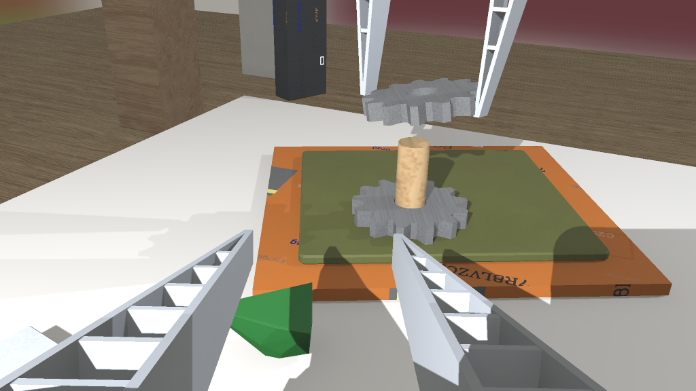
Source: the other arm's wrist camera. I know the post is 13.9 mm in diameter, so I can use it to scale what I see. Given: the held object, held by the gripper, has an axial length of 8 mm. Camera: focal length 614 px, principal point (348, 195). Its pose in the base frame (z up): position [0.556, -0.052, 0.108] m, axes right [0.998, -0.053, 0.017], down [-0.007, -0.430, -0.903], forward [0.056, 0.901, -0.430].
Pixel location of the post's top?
(414, 142)
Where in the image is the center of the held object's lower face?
(424, 109)
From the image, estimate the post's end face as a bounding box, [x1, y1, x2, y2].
[398, 137, 430, 148]
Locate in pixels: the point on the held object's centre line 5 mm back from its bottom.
(423, 97)
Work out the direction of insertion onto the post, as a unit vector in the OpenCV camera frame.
[-0.02, 0.90, 0.43]
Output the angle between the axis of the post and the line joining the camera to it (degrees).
70 degrees
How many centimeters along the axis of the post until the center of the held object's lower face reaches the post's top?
1.37 cm
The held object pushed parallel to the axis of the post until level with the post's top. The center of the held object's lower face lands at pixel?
(422, 138)
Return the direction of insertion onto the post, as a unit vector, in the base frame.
[0.00, 0.00, -1.00]
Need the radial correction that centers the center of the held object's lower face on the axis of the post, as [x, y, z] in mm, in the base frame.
[-4.4, -4.7, 0.0]
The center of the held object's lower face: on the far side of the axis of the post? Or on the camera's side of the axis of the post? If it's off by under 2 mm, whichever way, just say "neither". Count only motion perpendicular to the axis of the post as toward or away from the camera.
far side
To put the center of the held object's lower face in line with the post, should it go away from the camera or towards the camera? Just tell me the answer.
towards
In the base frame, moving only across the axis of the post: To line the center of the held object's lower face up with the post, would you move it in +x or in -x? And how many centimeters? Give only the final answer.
-x, 0.44 cm
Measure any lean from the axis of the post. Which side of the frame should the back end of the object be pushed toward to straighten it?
Right
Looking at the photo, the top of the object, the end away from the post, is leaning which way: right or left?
left
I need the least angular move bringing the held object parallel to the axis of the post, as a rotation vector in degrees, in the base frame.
[5, 8, 0]
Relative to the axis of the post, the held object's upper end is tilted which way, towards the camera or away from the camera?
away
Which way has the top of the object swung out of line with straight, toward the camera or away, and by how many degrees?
Away from the camera, 3°
